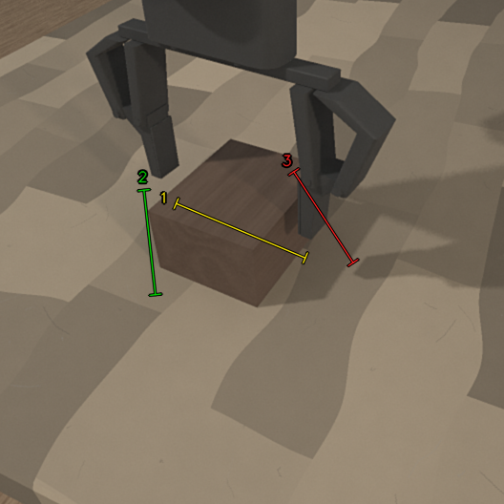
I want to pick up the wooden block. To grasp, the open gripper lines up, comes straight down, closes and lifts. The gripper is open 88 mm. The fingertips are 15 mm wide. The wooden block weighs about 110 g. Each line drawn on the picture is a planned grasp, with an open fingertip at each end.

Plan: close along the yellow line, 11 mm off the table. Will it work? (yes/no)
yes
